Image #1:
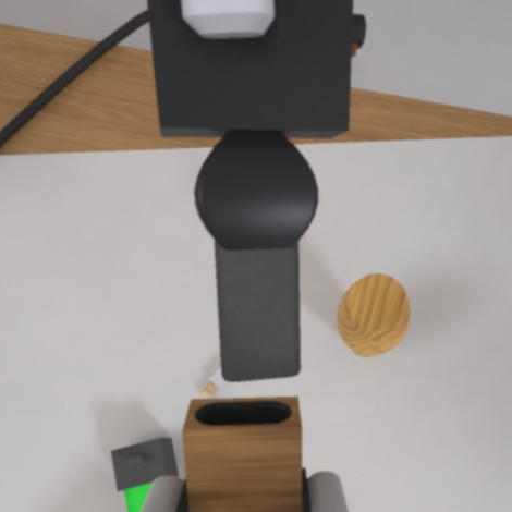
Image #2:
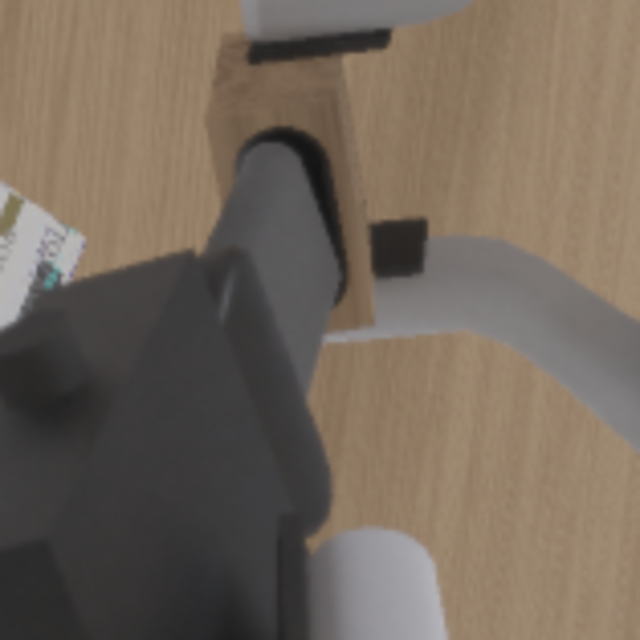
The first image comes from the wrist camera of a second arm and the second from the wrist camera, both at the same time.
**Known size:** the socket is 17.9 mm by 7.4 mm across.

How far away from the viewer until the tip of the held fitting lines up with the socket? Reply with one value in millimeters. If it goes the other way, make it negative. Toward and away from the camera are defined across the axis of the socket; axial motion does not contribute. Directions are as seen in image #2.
4.0

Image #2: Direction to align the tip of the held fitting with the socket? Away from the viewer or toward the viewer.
Away

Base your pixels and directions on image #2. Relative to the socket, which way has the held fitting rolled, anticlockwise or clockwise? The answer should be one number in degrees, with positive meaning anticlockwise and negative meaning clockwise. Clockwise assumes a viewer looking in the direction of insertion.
10

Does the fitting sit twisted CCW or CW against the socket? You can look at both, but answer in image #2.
It sits twisted 10° CCW.

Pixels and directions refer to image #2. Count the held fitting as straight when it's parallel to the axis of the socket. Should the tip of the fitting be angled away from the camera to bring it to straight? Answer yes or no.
yes

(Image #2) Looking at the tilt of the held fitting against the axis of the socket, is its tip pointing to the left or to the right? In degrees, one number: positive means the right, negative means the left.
7

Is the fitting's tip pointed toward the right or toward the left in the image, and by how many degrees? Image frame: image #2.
Toward the right, 7°
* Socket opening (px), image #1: (243, 412)
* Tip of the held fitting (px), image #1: (261, 375)
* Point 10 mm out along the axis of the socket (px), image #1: (241, 368)
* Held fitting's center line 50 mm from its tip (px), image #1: (252, 100)
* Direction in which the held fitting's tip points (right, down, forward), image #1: [0.02, 0.97, 0.24]
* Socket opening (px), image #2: (291, 224)
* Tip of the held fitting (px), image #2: (293, 218)
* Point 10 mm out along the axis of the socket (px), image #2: (290, 265)
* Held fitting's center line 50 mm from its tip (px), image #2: (184, 521)
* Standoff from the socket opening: 8.7 mm
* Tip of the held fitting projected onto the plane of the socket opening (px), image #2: (294, 185)
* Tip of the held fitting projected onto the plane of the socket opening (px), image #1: (262, 414)

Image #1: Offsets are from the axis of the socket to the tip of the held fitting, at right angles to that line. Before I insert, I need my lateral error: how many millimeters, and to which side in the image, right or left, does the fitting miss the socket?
3.8 mm, right

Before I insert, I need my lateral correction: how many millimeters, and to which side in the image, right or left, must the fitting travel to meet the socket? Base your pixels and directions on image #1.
3.8 mm, left
